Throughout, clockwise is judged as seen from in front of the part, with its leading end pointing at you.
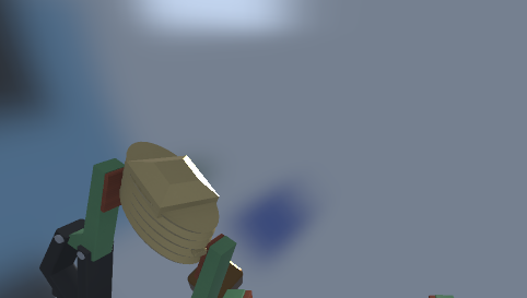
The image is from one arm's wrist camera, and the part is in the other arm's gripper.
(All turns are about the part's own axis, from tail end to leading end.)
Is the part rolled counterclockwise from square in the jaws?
No

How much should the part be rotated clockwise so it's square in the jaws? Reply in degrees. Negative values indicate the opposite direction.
-19
